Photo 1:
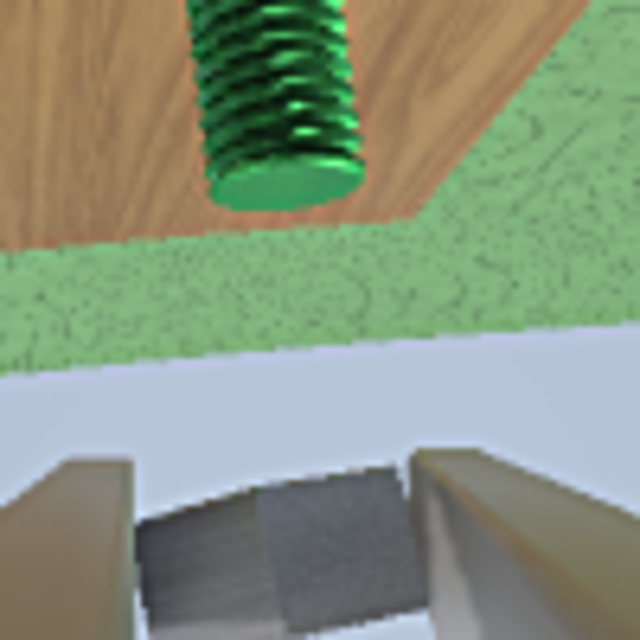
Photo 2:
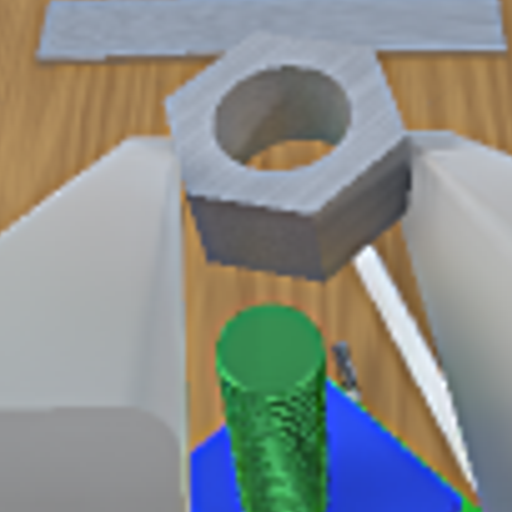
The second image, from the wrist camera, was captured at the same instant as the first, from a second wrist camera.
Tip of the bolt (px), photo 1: [287, 189]
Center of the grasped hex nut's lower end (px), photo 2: [297, 190]
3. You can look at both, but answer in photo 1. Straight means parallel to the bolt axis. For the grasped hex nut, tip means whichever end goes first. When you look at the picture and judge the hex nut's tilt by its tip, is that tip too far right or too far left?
The tip is too far left.
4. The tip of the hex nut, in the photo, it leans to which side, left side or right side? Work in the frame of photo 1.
left
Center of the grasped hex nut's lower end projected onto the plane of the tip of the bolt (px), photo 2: [304, 320]
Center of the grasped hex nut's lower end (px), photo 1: [266, 500]
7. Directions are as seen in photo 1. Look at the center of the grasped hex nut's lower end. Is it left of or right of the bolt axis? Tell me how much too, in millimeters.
Left, 5.6 mm
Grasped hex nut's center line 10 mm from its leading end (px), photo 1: [288, 602]
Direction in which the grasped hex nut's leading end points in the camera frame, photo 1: [-0.21, -0.98, 0.03]
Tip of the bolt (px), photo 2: [269, 347]
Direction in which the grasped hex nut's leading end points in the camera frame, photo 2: [0.11, 0.58, 0.81]
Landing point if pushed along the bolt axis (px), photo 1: [231, 206]
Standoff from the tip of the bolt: 29.5 mm
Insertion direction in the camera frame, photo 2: [0.02, 0.59, 0.81]
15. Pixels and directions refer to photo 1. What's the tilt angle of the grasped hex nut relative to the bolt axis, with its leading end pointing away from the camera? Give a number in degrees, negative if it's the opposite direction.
-1
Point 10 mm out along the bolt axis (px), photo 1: [299, 288]
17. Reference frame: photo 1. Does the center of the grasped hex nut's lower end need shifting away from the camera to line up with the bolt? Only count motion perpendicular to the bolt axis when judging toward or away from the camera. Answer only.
No
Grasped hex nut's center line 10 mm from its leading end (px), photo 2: [286, 137]
